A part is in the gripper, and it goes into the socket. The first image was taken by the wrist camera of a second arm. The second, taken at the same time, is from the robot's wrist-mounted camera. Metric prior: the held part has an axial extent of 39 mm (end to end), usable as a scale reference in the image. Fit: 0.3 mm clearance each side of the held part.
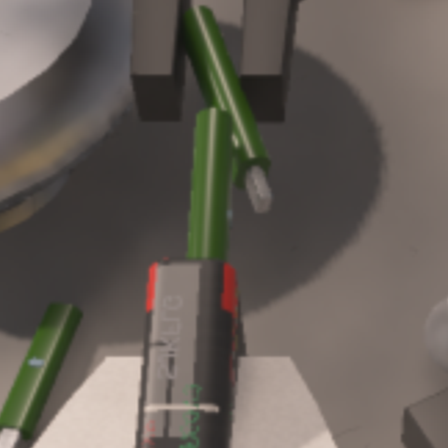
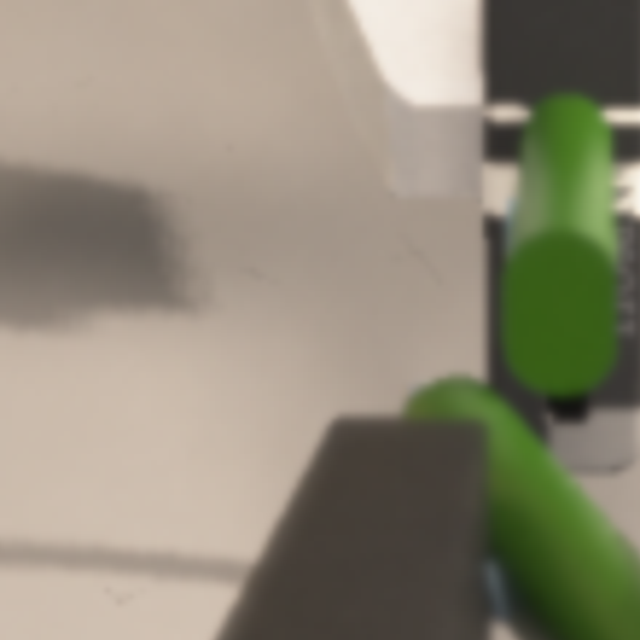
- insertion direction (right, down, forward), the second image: [-0.05, -0.43, 0.90]

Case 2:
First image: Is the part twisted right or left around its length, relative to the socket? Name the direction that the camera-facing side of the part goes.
right
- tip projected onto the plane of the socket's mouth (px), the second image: (452, 291)
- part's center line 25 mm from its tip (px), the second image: (570, 591)

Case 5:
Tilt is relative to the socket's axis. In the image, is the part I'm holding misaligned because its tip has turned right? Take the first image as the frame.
Yes

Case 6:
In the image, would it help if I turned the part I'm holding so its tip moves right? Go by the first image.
No
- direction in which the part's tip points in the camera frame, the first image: [0.32, 0.82, -0.47]
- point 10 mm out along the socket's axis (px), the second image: (565, 441)
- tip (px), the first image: (264, 205)
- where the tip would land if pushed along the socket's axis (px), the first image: (260, 343)
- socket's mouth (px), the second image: (567, 389)
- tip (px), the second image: (427, 412)
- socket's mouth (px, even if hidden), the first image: (213, 362)

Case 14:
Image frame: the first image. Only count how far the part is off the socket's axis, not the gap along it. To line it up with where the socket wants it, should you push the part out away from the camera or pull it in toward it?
Push out
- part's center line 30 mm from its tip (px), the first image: (211, 63)

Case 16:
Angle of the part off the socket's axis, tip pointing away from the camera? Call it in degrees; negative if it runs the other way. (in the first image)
-2

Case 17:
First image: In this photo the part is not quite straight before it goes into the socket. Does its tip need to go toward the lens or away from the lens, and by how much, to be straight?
Away from the lens, 2°

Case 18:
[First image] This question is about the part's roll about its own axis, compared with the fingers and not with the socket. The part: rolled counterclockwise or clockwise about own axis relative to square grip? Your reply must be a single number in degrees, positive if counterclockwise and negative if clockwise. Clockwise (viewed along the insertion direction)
+13
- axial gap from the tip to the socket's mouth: 23.8 mm

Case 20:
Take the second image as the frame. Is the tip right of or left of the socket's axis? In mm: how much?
left, 8.1 mm

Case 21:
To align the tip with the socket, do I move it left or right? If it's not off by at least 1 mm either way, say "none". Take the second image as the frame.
right
